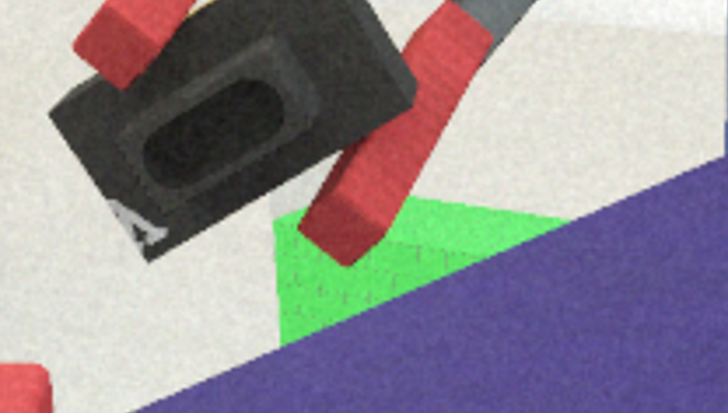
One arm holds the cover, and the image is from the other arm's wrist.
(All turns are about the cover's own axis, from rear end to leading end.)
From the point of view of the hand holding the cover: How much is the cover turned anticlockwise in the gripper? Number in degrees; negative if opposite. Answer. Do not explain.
18
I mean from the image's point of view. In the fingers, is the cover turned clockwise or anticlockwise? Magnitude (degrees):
clockwise, 18°
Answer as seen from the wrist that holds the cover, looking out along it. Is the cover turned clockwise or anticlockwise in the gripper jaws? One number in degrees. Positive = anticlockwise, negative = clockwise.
18
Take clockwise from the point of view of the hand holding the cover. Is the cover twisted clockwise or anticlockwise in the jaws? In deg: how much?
anticlockwise, 18°
